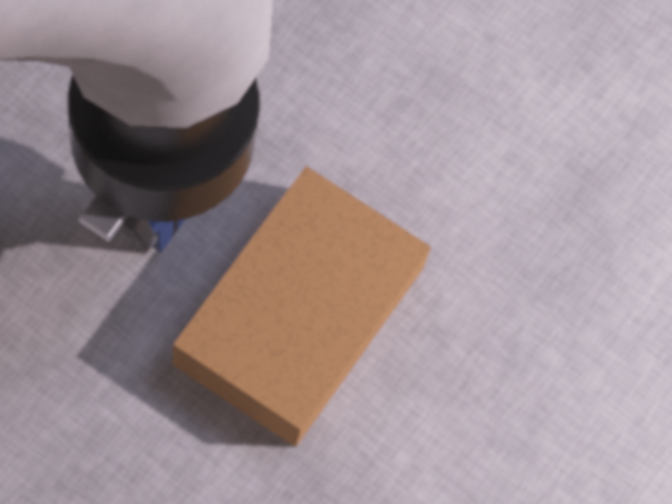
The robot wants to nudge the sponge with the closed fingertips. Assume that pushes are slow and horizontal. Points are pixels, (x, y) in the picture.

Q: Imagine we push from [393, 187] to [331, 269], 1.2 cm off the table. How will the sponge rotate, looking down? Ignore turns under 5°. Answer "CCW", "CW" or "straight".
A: straight
